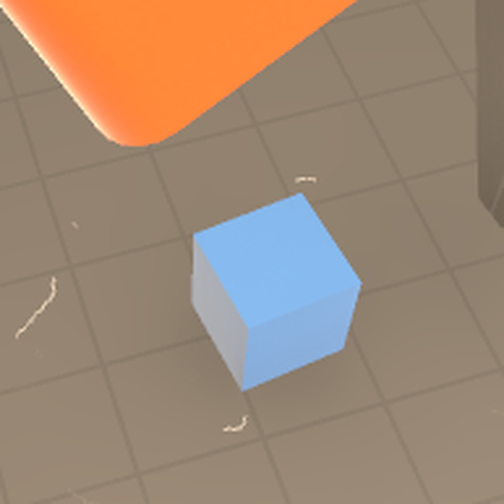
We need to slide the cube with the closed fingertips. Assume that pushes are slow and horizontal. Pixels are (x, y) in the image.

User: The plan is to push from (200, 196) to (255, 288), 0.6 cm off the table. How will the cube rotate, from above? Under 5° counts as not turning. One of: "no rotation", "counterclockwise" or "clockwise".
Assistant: no rotation

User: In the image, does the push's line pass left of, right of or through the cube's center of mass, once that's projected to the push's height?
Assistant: Through it

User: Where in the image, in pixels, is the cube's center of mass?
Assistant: (271, 294)
